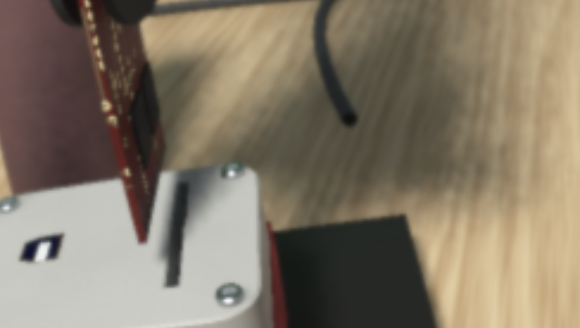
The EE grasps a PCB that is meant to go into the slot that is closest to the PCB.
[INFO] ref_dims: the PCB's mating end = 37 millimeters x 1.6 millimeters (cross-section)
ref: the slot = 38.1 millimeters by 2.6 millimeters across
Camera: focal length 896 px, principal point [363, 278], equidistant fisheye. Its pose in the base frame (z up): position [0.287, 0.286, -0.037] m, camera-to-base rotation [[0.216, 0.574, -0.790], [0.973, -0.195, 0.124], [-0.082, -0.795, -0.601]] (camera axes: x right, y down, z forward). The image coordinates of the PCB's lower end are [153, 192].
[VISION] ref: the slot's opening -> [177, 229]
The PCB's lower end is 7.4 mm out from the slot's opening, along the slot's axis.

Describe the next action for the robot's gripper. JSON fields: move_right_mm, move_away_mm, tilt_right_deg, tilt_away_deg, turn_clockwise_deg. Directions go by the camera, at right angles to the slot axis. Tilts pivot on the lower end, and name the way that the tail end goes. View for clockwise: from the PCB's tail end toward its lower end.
{"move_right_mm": 3.0, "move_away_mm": -3.9, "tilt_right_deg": 0, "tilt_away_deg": 0, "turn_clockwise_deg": -1}
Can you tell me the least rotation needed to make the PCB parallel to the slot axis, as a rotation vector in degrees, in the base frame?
[0, 0, 0]
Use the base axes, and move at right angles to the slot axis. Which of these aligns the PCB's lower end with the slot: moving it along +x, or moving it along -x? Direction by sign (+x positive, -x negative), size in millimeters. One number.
3.6
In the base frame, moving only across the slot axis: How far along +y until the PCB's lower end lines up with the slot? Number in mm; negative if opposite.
3.3
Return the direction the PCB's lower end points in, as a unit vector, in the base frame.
[0.00, 0.00, -1.00]
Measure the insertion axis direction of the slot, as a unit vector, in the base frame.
[0.00, 0.00, -1.00]
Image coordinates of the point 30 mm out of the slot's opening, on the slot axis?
[147, 94]
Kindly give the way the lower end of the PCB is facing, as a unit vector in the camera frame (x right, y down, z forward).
[0.08, 0.80, 0.60]
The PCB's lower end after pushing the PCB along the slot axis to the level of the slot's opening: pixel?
[161, 222]
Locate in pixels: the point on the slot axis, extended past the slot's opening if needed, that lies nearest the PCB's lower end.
[170, 198]
